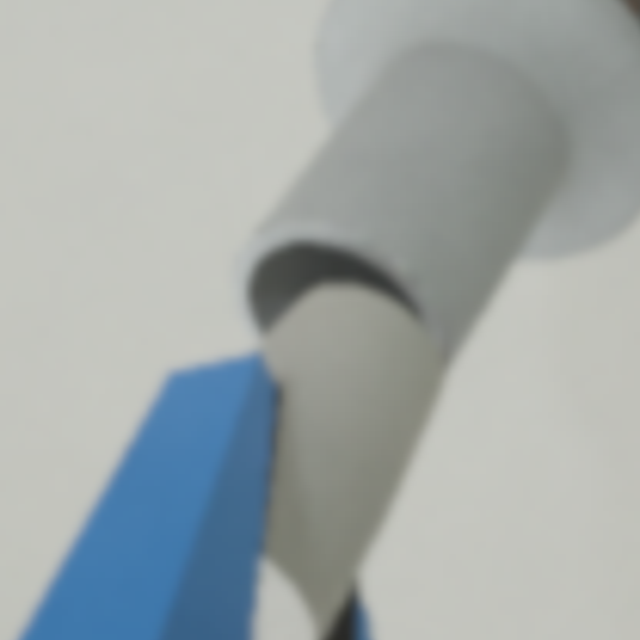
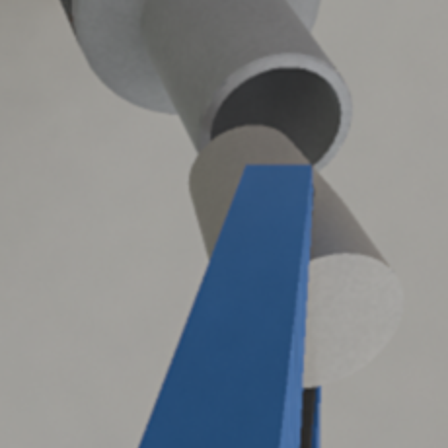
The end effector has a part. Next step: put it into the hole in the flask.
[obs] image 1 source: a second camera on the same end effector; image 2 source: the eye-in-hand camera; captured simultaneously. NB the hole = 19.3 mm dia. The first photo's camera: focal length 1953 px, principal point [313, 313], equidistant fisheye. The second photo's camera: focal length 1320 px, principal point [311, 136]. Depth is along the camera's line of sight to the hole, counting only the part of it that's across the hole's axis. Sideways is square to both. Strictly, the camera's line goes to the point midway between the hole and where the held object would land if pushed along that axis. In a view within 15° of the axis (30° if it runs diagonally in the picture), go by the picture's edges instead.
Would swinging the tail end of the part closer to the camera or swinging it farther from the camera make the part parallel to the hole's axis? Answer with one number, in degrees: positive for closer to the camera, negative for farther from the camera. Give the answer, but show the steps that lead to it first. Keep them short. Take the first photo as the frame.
Tip at [366, 353]
10 mm back along its center line: [318, 425]
If it were straight, that would be at [318, 425]
The difference has a component of 0.0 px closer to the camera
At about 7.2 px/mm, that's 0.0 / 7.2 = 0.0 mm
Its tail end leans asin(0.0 / 10) = 0° that way
Final answer: 0

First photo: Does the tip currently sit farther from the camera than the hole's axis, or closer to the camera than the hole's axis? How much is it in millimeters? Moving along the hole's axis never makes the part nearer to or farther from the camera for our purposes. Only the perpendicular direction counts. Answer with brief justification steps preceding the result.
The first photo: tip at [366, 353], hole at [336, 322]
The second photo: tip at [243, 174], hole at [276, 127]
Let g be the gap along the axis, d the offset away from the first photo's camera, and s the offset to the right in the first photo
s ≈ 3.9 mm
In the first photo it looks 0.7 mm out along the axis: 0.75 g + 0.66 d - 0.01 s = 0.7
In the second photo it looks -7.1 mm across the axis (right is positive): 0.91 d - 0.41 s = -7.1
Solving: g = 6.3 mm, d = -6.0 mm
Final answer: Closer, 6.0 mm
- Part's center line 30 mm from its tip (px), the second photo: [320, 314]
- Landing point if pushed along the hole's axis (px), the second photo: [230, 149]
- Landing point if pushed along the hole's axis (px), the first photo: [395, 310]
